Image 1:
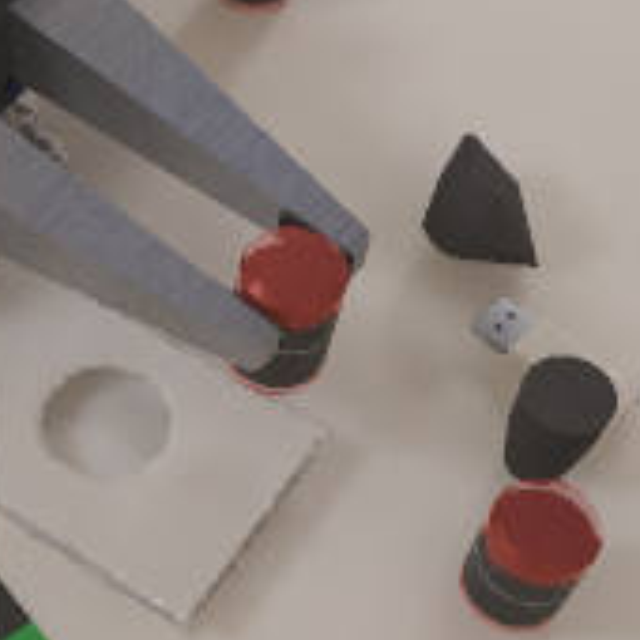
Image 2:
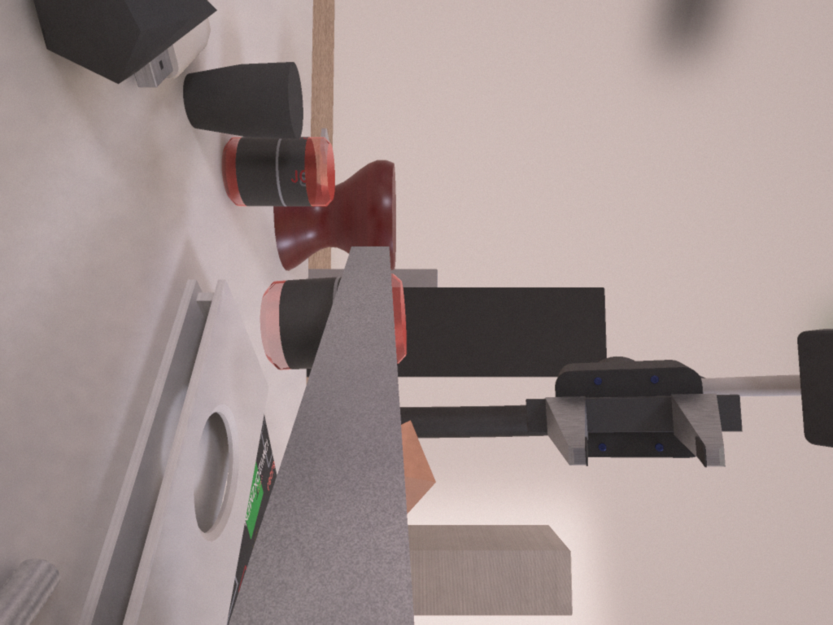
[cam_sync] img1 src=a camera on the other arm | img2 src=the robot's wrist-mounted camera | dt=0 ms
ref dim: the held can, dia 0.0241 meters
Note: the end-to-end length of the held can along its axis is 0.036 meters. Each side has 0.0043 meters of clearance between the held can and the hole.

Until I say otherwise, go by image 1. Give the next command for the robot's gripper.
Swing the held can's back end 3 degrees to the left and 2 degrees toward the viewer, pivoting on its leading end. Move the held can 40 mm to the left and 10 mm toward the viewer. Then push it straight in.

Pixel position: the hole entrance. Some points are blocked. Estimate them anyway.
(106, 417)

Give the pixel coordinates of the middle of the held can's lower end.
(272, 359)

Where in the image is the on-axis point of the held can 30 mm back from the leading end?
(291, 281)

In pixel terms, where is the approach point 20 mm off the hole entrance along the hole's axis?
(104, 374)

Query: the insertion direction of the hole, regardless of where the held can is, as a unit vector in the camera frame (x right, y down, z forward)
[0.06, 0.46, 0.88]

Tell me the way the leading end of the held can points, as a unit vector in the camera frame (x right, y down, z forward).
[0.00, 0.49, 0.87]

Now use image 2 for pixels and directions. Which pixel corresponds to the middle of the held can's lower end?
(271, 325)

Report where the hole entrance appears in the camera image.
(219, 470)

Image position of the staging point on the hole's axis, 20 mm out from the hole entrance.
(290, 470)

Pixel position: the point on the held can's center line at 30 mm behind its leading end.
(381, 319)

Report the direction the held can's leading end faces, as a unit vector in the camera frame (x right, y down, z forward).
[-1.00, 0.06, 0.03]

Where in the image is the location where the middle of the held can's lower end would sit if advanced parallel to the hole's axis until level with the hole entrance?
(212, 325)

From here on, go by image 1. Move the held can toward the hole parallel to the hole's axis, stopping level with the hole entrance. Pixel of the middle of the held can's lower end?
(266, 393)

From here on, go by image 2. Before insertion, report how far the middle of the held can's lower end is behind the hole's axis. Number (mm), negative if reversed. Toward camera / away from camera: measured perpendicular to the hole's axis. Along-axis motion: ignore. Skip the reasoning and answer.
-11

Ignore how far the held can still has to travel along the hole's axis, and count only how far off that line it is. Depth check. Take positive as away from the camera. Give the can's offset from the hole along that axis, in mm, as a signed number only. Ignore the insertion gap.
-11
